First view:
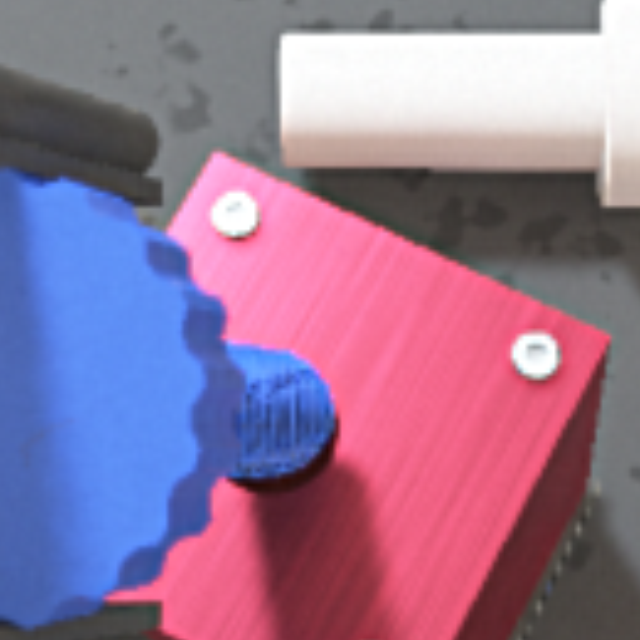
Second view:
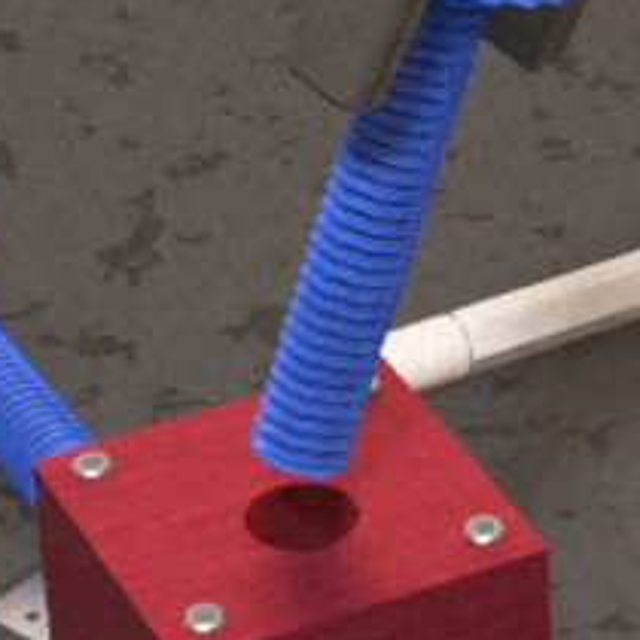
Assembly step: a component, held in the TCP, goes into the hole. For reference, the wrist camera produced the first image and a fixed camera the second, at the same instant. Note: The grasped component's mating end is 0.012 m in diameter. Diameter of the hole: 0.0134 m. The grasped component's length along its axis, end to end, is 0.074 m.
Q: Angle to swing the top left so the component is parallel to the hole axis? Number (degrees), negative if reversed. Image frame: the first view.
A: -14
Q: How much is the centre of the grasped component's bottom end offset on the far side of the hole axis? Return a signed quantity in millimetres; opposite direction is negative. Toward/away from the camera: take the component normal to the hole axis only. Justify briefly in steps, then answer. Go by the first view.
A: The first view: lower end at (273, 411), hole at (270, 429)
The second view: lower end at (296, 454), hole at (301, 516)
Let g be the gap along the axis, d the offset away from the first view's camera, and s the offset to the right in the first view
s ≈ 0.7 mm
In the first view it looks 1.5 mm out along the axis: 0.34 g + 0.94 d = 1.5
In the second view it looks 7.0 mm out along the axis: 0.81 g - 0.53 d + 0.26 s = 7.0
Solving: g = 7.7 mm, d = -1.2 mm
Answer: -1.2
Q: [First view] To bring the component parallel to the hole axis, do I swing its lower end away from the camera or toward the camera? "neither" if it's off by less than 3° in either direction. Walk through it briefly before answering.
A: Lower end at (273, 411)
50 mm back along its center line: (103, 404)
If it were straight, that would be at (215, 183)
The difference has a component of 168.2 px toward the camera
At about 12.73 px/mm, that's 168.2 / 12.73 = 13.2 mm
Its top leans asin(13.2 / 50) = 15° that way, so its lower end points away from the camera
Answer: toward
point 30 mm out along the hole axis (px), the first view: (239, 313)
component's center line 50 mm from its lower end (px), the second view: (418, 65)
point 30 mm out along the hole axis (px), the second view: (287, 299)
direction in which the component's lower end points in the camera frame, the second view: [-0.28, 0.89, 0.36]
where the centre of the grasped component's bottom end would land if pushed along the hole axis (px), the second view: (300, 509)
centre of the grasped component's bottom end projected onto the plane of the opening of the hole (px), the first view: (280, 438)
